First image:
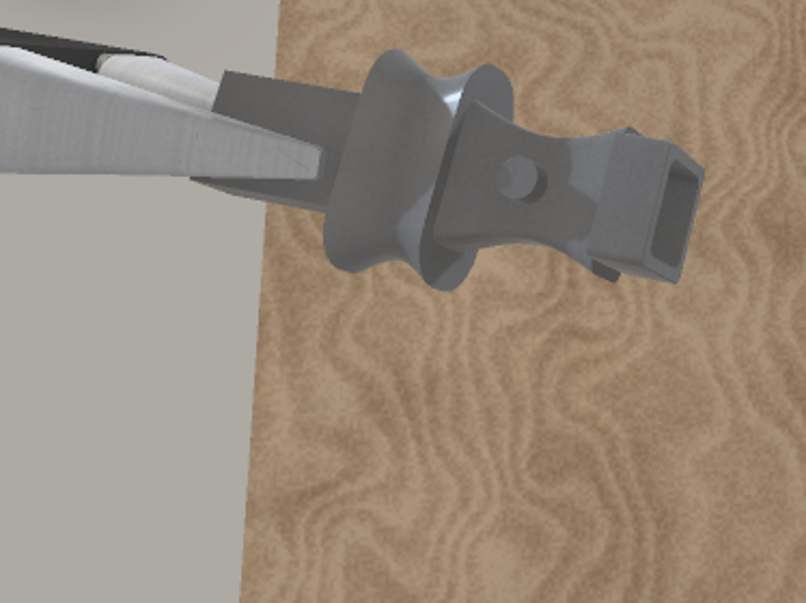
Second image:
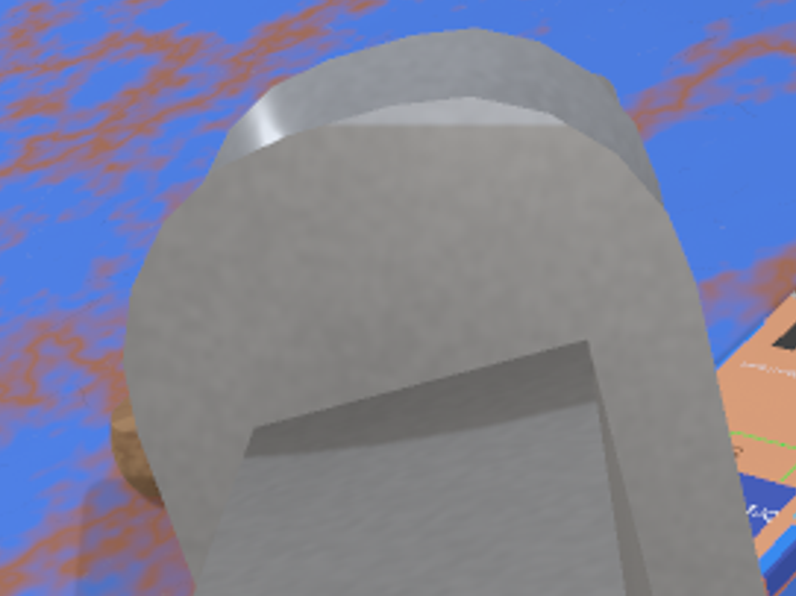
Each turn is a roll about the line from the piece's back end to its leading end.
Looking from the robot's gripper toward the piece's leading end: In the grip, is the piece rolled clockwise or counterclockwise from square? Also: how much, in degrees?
Counterclockwise, 15.3°
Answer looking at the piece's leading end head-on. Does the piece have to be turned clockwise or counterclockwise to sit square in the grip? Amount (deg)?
Counterclockwise, 15.3°
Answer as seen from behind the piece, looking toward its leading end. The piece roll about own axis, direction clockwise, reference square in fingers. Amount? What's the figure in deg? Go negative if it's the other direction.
-15.3
